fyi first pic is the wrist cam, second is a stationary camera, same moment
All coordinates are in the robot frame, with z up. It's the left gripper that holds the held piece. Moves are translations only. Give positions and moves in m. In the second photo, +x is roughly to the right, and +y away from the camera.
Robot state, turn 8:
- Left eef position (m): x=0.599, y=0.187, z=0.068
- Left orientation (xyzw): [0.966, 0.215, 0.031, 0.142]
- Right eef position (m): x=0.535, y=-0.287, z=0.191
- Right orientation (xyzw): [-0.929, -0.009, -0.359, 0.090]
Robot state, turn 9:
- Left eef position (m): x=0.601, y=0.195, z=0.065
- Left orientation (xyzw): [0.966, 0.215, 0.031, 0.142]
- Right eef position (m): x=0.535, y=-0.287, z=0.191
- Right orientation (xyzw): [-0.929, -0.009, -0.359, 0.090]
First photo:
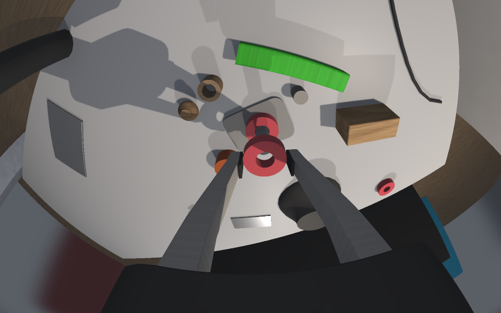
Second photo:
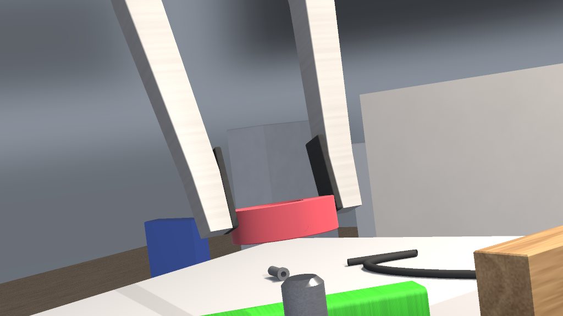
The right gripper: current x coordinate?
0.535 m

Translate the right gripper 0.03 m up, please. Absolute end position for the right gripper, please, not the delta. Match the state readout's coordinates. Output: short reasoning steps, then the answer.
Now at x=0.535, y=-0.287, z=0.191
Move by x=0.000, y=0.000, z=0.030
x: 0.535 + 0.000 = 0.535
y: -0.287 + 0.000 = -0.287
z: 0.191 + 0.030 = 0.221
Answer: x=0.535, y=-0.287, z=0.221
